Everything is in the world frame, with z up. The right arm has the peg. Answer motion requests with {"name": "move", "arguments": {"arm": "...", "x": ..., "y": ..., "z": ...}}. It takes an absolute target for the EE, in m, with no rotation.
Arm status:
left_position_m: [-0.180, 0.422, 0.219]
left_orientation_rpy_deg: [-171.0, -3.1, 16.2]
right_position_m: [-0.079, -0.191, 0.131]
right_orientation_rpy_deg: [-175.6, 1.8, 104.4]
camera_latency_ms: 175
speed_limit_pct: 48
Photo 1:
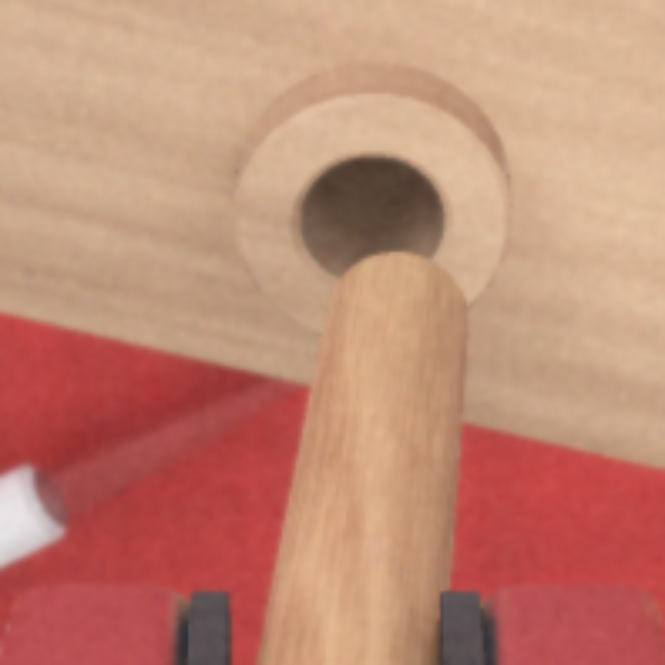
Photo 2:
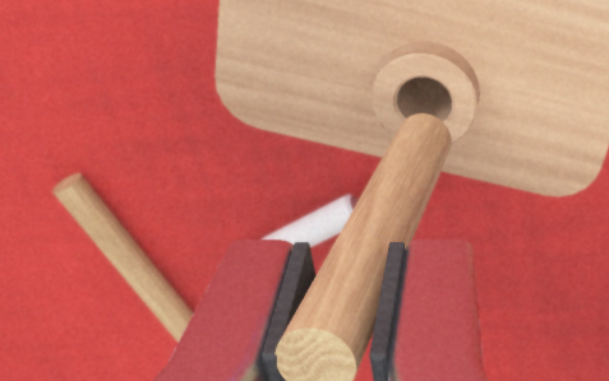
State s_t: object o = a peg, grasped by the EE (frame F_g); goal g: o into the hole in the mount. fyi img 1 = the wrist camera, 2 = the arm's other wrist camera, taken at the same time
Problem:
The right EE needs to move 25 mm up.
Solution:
{"name": "move", "arguments": {"arm": "right", "x": -0.079, "y": -0.191, "z": 0.156}}
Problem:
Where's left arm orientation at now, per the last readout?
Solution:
[-171.0, -3.1, 16.2]
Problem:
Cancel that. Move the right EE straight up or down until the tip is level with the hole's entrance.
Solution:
{"name": "move", "arguments": {"arm": "right", "x": -0.079, "y": -0.191, "z": 0.119}}
